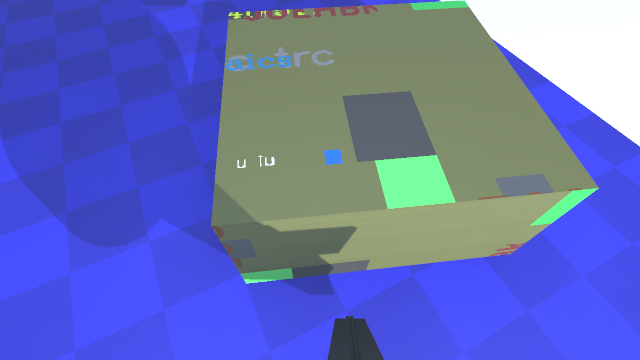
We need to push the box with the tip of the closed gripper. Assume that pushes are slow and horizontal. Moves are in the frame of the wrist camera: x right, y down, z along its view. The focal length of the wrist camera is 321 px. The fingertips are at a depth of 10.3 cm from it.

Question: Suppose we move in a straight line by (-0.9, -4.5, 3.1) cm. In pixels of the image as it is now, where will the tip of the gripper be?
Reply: (320, 187)

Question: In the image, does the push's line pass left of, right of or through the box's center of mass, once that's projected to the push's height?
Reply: Left of it

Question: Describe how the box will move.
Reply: It slides, and turns clockwise by about 15° (seen from above).
